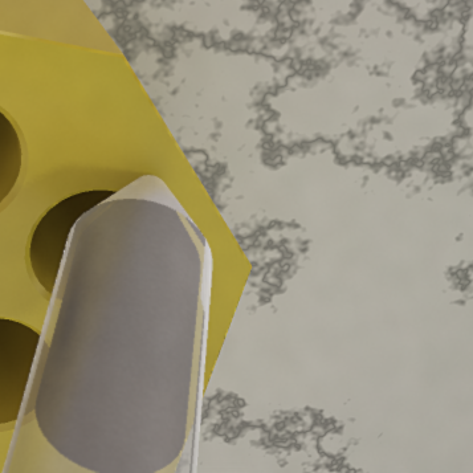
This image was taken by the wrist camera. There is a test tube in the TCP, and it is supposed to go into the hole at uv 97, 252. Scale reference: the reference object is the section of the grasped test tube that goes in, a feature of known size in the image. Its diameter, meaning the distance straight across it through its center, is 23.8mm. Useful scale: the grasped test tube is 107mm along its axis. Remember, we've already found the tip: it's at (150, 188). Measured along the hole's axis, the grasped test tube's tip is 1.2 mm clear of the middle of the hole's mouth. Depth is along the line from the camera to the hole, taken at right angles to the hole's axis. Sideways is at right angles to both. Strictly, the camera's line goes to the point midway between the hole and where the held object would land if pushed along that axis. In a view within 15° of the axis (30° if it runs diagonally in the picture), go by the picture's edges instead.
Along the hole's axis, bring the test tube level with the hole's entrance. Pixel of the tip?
(148, 186)
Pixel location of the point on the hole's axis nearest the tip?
(98, 255)
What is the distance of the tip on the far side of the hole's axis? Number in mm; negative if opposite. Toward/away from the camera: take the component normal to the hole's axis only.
-8.4
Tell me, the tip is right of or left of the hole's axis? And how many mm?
13.9 mm right
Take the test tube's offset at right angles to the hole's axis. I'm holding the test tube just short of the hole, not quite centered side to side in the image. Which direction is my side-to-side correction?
Leftward.
